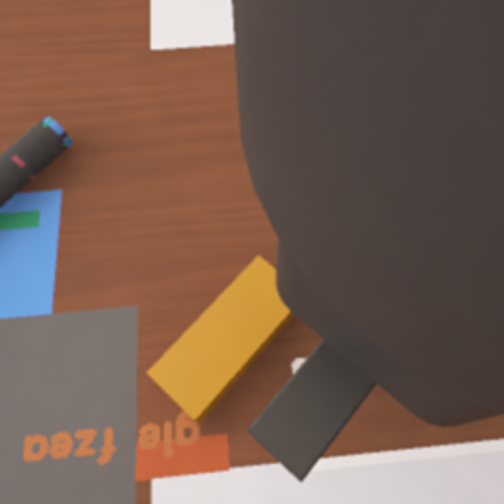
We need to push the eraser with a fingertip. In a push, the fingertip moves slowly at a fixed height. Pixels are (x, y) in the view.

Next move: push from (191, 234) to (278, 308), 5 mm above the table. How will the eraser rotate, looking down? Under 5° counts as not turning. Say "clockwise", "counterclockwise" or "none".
clockwise
